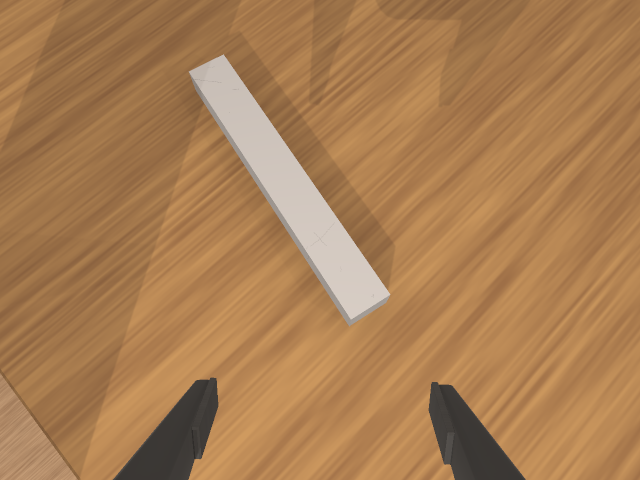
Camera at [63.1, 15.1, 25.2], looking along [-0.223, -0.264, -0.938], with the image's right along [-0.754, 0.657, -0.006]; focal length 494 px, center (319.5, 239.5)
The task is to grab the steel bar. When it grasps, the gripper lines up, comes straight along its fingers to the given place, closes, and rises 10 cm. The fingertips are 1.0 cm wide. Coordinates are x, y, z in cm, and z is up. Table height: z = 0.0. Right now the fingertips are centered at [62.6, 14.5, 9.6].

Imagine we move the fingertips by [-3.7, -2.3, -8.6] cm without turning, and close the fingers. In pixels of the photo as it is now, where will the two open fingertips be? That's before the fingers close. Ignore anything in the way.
[284, 314] and [413, 316]

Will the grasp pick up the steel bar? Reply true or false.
false

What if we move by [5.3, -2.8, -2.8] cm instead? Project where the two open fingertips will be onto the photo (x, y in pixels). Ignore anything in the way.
[63, 435] and [247, 439]

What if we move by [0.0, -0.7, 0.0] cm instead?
[203, 372] and [412, 376]
